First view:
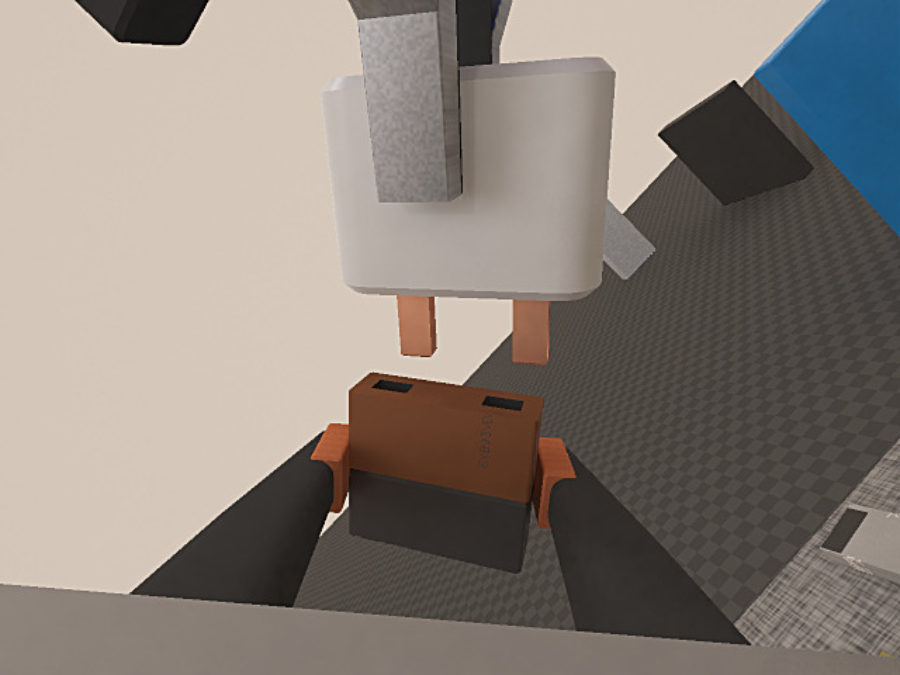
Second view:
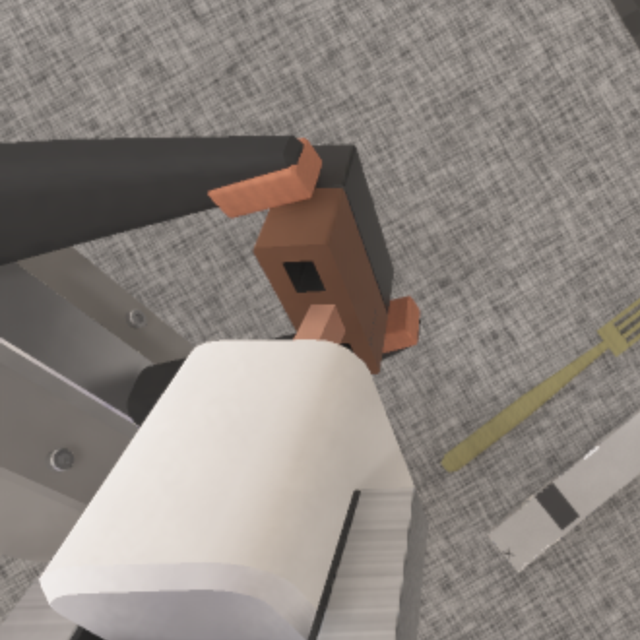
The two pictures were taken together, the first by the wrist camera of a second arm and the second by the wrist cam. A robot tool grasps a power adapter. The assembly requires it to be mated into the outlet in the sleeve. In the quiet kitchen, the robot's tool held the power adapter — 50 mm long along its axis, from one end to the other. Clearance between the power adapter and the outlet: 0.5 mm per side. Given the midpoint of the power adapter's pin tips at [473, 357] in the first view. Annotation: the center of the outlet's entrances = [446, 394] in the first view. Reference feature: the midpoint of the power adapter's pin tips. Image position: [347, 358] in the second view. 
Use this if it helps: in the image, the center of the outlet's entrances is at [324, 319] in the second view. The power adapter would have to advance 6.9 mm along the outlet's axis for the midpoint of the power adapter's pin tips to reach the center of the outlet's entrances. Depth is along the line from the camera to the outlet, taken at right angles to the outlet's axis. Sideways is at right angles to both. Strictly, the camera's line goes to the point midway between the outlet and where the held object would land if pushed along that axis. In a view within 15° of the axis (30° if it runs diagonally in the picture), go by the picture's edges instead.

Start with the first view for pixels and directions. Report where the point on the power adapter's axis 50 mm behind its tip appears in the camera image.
[467, 71]

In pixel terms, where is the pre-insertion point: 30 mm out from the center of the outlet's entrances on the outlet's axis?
[455, 237]

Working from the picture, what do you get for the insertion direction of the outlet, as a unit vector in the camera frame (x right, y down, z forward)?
[-0.04, 0.95, 0.30]

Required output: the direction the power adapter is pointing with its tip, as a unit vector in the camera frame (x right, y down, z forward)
[0.05, 0.92, 0.38]

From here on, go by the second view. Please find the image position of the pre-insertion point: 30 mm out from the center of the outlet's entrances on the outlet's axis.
[289, 460]

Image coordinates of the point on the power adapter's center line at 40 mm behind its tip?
[263, 574]

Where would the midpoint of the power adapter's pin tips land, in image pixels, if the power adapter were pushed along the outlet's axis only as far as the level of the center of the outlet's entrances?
[352, 331]

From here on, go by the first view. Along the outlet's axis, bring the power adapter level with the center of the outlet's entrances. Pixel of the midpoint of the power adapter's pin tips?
[470, 390]

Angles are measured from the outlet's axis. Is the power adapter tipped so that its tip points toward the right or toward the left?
Its tip points toward the right.

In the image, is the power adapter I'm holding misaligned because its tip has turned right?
Yes

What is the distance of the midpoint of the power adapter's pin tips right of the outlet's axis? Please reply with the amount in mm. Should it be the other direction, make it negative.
4.7

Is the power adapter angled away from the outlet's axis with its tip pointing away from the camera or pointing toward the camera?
away

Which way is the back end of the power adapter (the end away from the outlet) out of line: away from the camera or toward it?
Toward it

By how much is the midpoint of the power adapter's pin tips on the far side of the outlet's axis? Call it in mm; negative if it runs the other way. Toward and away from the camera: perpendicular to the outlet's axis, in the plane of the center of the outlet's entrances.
3.2

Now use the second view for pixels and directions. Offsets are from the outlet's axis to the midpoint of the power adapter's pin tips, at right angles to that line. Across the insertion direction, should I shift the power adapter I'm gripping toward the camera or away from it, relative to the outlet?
I should shift it toward the camera.

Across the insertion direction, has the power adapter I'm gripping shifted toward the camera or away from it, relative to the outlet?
It has shifted away from the camera.
